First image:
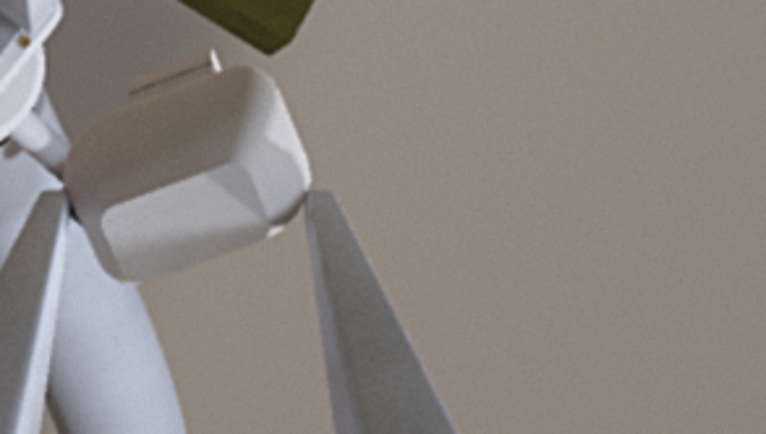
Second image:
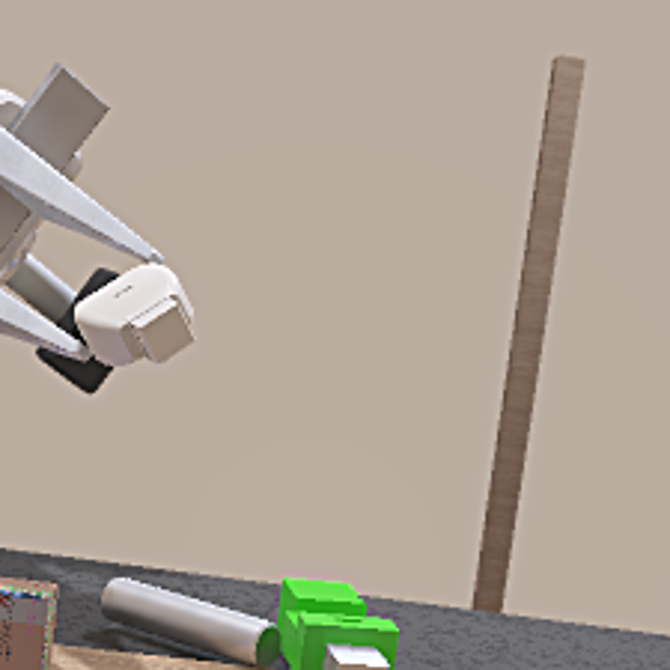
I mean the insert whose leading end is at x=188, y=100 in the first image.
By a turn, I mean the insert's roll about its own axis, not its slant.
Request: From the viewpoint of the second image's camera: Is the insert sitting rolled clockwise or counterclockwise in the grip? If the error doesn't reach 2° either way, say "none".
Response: clockwise

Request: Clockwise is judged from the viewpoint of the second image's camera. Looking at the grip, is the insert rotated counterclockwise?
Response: no
